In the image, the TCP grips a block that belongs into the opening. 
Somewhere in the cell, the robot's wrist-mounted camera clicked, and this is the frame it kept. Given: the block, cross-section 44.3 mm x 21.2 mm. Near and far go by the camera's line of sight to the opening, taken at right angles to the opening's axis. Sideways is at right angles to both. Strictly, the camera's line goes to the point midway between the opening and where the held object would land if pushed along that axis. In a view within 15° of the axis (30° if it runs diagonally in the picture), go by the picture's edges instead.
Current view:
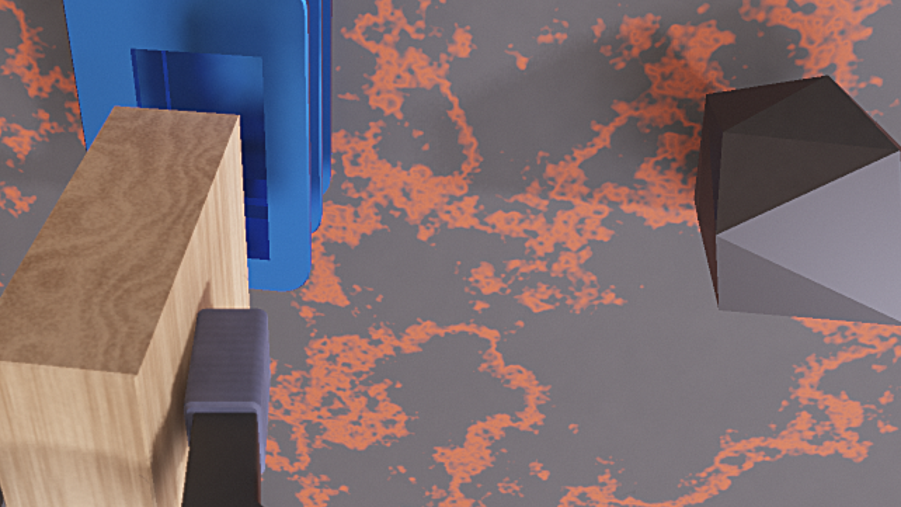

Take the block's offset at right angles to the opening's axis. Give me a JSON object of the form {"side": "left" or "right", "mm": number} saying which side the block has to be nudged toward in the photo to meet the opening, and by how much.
{"side": "left", "mm": 1}
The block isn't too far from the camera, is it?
No, it isn't.
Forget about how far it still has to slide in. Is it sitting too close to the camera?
Yes
